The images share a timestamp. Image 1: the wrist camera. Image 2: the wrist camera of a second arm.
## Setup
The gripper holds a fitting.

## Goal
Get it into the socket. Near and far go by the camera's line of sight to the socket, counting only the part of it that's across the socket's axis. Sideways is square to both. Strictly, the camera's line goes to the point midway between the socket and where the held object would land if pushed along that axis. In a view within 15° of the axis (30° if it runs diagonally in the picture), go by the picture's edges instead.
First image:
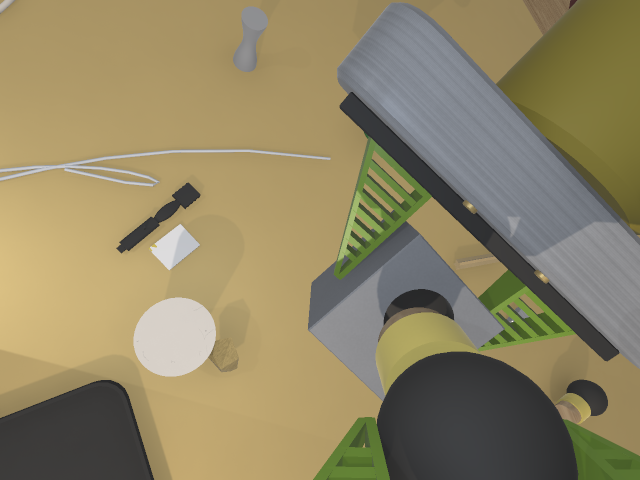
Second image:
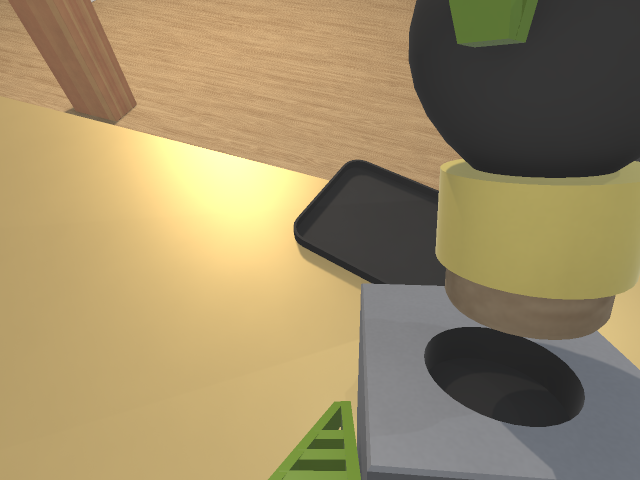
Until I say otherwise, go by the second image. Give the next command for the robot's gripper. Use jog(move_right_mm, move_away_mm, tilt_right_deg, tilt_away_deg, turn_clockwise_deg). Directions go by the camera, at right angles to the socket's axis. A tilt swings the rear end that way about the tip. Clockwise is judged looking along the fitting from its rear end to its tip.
jog(-1.1, -4.1, 2, 1, 0)
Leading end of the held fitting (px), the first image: (414, 339)
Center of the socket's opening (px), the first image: (418, 321)
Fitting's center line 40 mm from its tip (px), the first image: (468, 448)
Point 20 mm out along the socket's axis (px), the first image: (436, 354)
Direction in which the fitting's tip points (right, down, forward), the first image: [-0.02, -0.29, 0.96]
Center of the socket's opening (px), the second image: (498, 367)
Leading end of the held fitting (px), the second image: (519, 299)
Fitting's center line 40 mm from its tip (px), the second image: (560, 23)
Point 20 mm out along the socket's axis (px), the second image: (519, 258)
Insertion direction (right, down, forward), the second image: [0.01, 0.94, 0.34]
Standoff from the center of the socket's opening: 11.4 mm
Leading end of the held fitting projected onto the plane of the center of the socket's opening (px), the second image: (507, 356)
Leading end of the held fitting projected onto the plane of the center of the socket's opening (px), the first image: (406, 322)
